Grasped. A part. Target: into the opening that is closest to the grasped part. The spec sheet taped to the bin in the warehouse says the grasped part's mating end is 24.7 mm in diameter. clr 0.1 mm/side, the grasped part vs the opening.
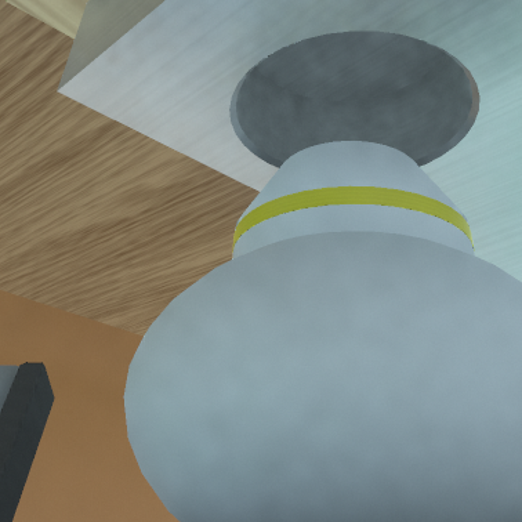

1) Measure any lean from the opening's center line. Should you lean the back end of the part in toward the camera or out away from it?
toward

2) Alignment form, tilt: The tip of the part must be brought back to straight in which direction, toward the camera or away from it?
The tip must be brought back 2° away from the camera.

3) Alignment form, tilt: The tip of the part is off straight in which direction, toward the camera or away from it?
The tip is off straight by 2° toward the camera.

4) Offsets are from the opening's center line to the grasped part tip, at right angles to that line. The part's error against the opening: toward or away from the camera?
Away

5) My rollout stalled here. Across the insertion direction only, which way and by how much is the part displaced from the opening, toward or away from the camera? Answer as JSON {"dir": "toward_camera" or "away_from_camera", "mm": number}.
{"dir": "away_from_camera", "mm": 9.1}

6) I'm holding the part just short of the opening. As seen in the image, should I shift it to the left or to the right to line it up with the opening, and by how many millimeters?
To the right, 1.1 mm
